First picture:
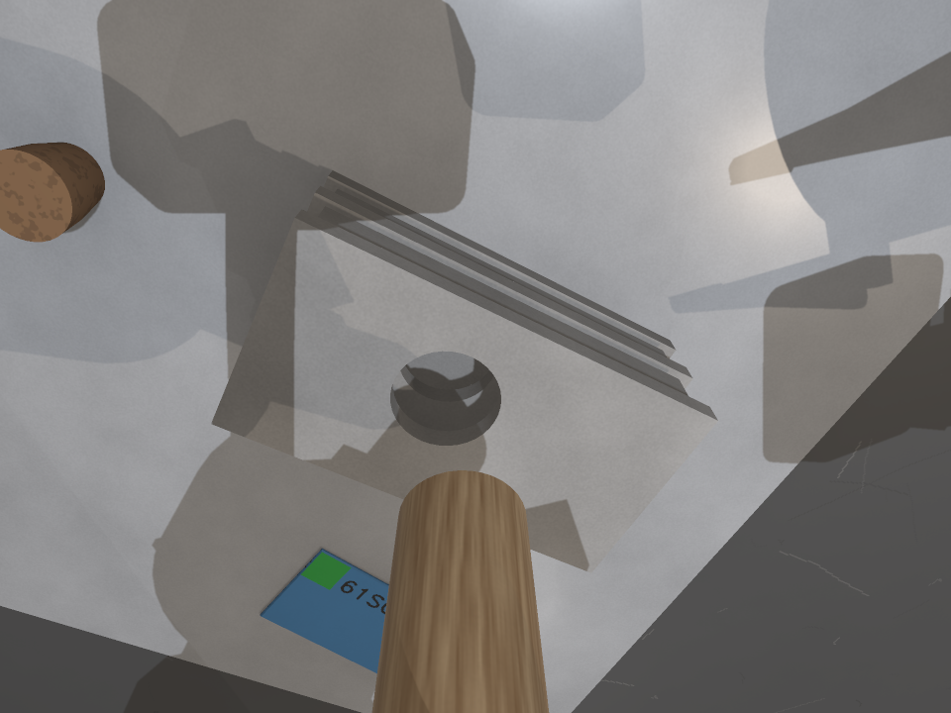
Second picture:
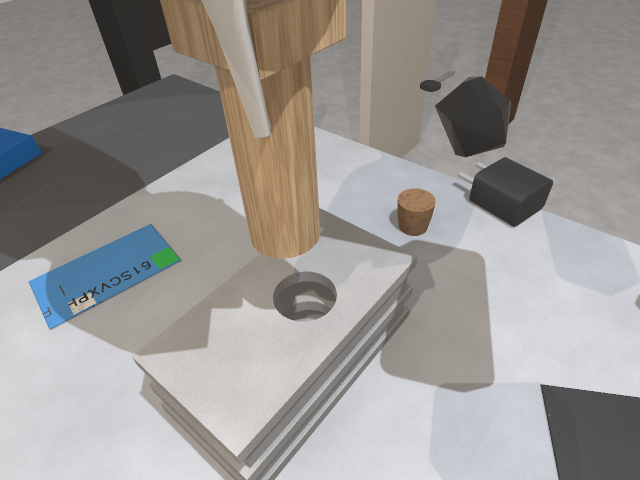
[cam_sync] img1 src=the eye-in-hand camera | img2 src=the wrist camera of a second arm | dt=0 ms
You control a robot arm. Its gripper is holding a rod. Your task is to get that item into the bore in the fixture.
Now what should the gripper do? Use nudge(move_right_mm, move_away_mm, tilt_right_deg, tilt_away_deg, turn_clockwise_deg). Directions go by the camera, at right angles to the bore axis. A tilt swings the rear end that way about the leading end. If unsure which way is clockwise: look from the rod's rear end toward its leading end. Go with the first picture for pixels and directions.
nudge(-4.6, -3.4, 0, 0, 0)
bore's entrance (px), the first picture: (445,400)
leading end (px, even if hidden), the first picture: (462,514)
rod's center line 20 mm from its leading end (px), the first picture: (461,592)
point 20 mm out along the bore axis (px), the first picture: (443,447)
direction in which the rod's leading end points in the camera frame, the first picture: [-0.01, -0.47, 0.88]
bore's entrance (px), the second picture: (304,295)
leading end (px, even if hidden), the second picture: (285,237)
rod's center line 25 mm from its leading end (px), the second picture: (278,182)
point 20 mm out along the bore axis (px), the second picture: (301,263)
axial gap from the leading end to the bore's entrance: 38 mm
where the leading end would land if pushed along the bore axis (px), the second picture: (294,302)
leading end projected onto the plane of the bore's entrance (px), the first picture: (463,412)
